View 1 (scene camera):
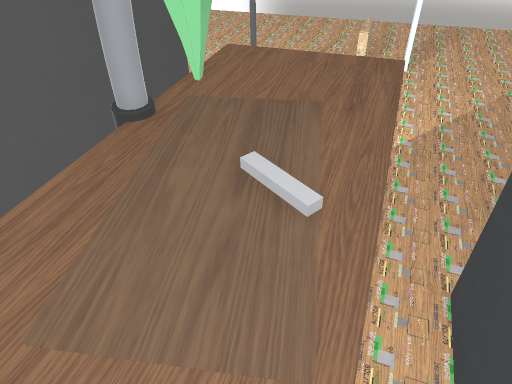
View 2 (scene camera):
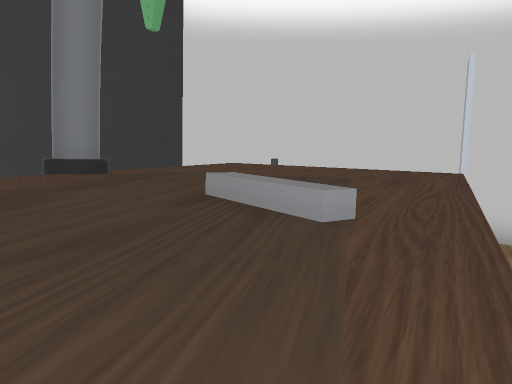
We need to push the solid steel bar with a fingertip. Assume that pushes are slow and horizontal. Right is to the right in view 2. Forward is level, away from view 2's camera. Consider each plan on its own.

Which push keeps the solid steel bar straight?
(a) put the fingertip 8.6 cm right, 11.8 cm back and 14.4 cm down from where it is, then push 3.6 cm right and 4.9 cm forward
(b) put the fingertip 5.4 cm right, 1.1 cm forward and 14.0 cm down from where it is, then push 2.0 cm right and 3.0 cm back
(b)

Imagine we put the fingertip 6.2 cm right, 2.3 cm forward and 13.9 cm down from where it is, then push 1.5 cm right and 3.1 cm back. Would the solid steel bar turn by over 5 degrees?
No

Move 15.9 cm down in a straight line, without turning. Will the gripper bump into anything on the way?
Yes.
